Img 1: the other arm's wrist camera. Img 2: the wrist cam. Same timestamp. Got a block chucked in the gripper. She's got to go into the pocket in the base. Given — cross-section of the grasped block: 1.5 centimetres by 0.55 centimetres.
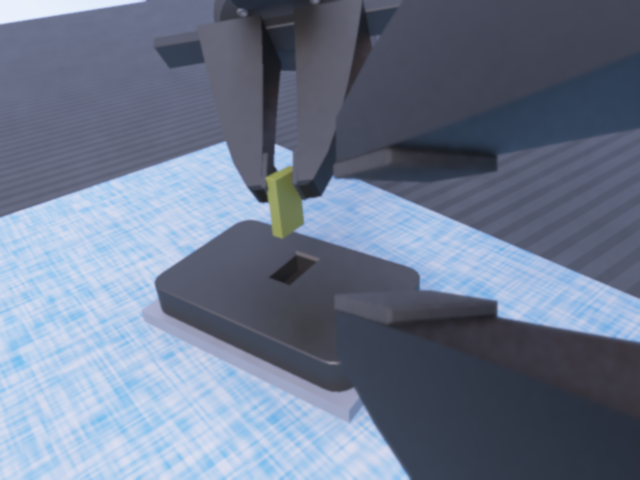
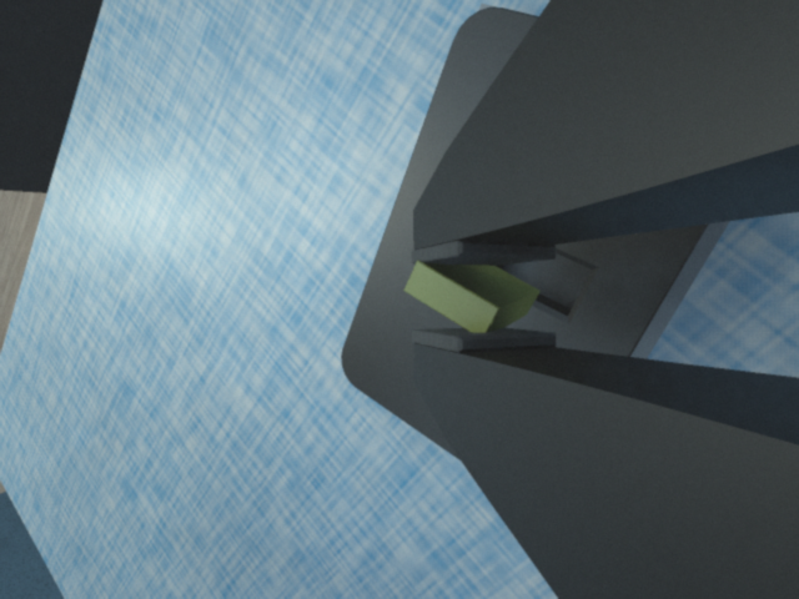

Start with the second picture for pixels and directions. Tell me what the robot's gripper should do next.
Twist the block 2.9° anticlockwise, as seen from its rear end. Then guide it straight in.

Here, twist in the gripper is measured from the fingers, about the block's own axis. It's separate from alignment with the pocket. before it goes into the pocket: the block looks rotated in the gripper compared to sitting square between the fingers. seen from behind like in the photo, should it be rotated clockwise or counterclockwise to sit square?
counterclockwise

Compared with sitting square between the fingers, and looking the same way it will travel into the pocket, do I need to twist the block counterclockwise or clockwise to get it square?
counterclockwise
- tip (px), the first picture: (289, 230)
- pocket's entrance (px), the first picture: (292, 267)
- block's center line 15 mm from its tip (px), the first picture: (285, 199)
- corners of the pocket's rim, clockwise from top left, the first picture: (267, 275), (296, 252), (316, 259), (289, 283)
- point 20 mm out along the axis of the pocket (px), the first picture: (288, 230)
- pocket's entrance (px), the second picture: (535, 273)
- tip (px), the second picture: (500, 284)
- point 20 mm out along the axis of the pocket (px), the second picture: (510, 280)
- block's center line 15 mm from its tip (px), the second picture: (476, 291)
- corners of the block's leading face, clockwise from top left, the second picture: (475, 255), (540, 290), (527, 314), (464, 278)
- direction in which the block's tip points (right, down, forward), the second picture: [0.47, -0.11, 0.87]
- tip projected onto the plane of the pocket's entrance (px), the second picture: (528, 276)
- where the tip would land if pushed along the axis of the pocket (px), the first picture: (293, 269)
